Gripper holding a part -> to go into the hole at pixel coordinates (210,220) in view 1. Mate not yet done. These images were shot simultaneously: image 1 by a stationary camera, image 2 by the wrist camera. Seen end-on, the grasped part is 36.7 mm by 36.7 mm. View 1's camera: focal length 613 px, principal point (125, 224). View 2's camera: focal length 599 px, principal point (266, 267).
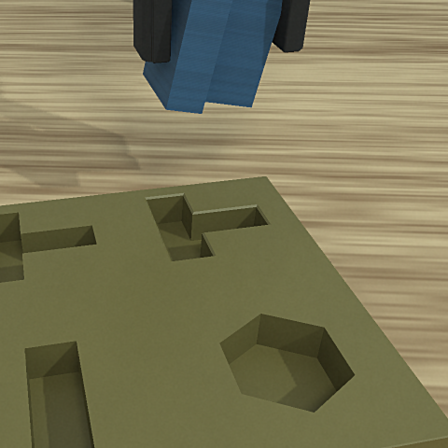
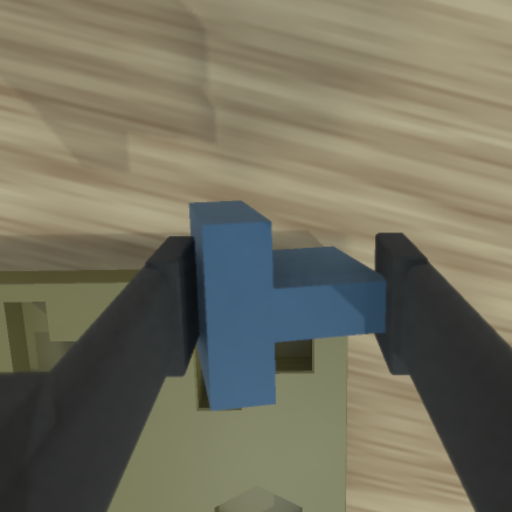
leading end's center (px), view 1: (200, 96)
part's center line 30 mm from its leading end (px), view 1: (222, 13)
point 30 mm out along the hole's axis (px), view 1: (217, 143)
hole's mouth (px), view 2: (253, 355)
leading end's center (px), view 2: (264, 271)
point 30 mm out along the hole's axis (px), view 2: (248, 398)
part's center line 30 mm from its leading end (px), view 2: (290, 302)
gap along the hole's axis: 30 mm
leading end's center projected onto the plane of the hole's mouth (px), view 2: (267, 245)
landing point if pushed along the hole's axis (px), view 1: (196, 168)

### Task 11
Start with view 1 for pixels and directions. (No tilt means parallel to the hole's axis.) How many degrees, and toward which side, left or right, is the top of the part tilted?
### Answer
11 degrees, right

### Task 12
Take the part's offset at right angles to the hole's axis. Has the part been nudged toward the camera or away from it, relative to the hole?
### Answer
Away from it

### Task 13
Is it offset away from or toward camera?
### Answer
Away

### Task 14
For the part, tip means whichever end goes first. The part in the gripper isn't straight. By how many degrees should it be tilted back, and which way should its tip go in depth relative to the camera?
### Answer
6°, tip away from the camera

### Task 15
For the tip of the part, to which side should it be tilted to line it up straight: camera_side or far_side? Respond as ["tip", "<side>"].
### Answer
["tip", "far_side"]

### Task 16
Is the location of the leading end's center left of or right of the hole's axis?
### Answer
left

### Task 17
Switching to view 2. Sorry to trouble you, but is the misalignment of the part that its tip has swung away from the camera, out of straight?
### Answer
Yes
